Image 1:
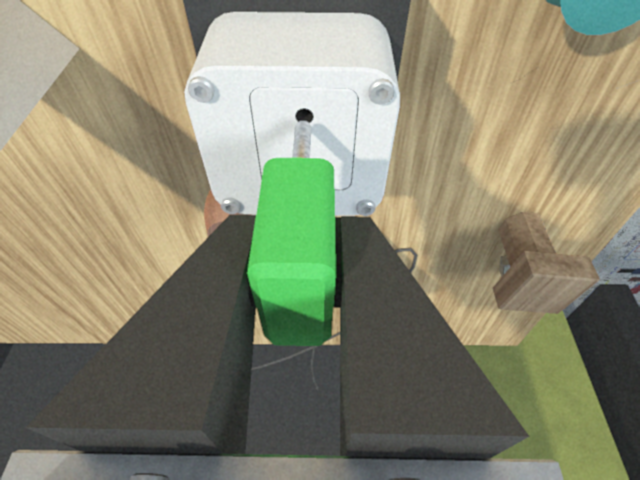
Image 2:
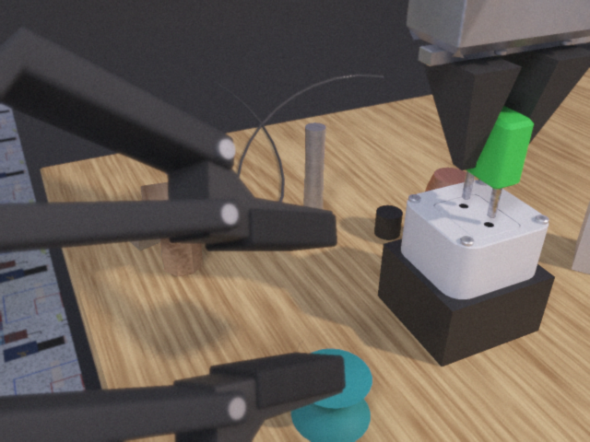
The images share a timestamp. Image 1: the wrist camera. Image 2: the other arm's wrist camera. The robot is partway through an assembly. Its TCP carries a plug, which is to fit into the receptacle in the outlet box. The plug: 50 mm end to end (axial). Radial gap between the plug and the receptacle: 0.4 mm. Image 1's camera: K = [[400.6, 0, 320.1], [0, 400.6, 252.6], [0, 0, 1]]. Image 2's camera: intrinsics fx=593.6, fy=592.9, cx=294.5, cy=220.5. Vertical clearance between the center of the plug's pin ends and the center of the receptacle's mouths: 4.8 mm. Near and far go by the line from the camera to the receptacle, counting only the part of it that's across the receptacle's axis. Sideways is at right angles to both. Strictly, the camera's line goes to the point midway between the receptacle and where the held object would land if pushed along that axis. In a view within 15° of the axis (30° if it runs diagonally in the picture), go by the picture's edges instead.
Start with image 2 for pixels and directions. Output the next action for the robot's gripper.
It's lined up and straight, so slide it straight in.
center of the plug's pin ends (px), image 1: [304, 155]
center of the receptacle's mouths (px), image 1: [305, 145]
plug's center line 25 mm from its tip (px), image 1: [300, 223]
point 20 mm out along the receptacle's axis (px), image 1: [302, 194]
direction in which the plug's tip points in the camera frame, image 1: [0.02, -0.80, 0.60]
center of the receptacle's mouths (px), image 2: [476, 215]
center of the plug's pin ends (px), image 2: [478, 206]
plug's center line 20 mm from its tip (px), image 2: [485, 170]
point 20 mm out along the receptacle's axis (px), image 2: [483, 179]
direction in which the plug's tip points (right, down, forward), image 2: [-0.01, 0.84, 0.54]
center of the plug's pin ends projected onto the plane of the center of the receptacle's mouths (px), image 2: [476, 215]
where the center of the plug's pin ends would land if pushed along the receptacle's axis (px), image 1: [304, 144]
